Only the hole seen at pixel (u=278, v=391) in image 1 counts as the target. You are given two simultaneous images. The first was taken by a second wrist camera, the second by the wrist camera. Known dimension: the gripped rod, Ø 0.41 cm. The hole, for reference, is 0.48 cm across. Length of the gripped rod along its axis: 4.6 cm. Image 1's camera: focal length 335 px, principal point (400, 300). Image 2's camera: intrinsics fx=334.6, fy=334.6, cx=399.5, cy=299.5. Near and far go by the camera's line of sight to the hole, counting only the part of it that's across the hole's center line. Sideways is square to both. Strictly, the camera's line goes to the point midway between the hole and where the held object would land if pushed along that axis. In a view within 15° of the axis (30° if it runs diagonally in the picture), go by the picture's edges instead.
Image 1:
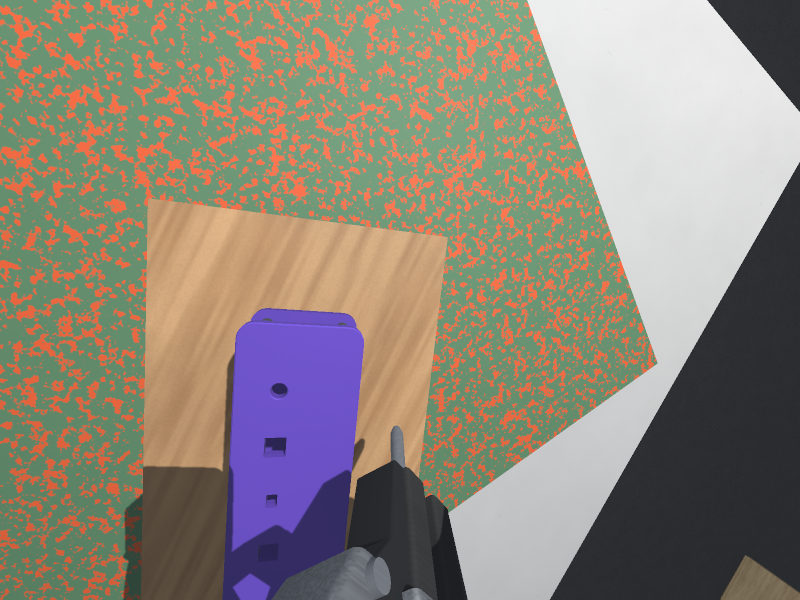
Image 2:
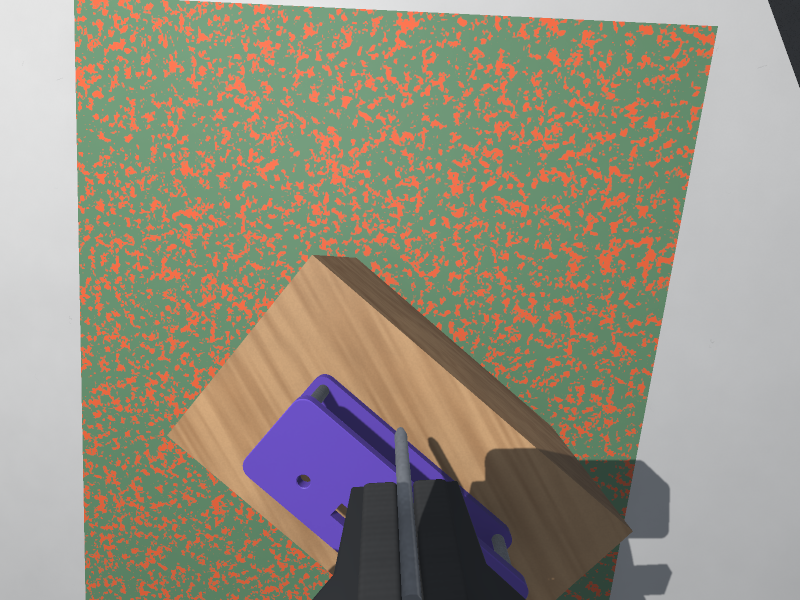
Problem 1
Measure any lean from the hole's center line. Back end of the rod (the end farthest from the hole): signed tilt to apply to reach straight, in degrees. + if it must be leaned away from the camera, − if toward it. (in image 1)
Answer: -14.6°
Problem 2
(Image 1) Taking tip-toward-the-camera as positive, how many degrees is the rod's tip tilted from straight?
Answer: 14.6 degrees
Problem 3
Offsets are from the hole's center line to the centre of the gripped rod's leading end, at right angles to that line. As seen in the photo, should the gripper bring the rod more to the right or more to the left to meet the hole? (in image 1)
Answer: It should bring it more to the left.
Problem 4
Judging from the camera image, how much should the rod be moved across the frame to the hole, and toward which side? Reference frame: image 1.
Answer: 34.2 mm toward the left
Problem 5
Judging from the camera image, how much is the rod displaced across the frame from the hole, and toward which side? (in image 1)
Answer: 34.2 mm toward the right
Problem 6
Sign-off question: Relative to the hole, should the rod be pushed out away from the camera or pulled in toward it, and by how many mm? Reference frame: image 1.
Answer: In toward the camera, 19.6 mm
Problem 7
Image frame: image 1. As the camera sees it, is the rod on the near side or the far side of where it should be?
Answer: the far side
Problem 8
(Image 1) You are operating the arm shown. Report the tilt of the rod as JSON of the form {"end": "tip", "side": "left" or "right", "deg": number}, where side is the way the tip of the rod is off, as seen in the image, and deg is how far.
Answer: {"end": "tip", "side": "right", "deg": 11.6}
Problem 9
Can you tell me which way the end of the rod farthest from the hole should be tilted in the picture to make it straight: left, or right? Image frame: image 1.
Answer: Right
